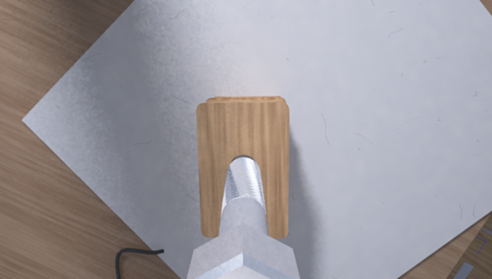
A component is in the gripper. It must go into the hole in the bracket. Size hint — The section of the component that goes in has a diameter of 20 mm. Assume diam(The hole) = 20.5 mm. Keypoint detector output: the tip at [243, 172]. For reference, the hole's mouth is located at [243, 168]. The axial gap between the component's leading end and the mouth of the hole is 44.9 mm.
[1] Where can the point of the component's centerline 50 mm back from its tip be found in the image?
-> [243, 207]
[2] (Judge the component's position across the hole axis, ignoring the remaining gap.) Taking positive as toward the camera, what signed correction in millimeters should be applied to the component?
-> -11.0 mm
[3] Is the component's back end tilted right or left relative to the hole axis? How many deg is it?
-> right, 4 degrees
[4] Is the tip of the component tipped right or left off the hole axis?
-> left
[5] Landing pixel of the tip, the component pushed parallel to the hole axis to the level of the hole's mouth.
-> [247, 154]
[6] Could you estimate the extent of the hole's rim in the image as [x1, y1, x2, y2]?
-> [229, 154, 257, 181]
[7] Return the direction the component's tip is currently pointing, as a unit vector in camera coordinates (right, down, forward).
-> [0.00, -0.23, 0.97]
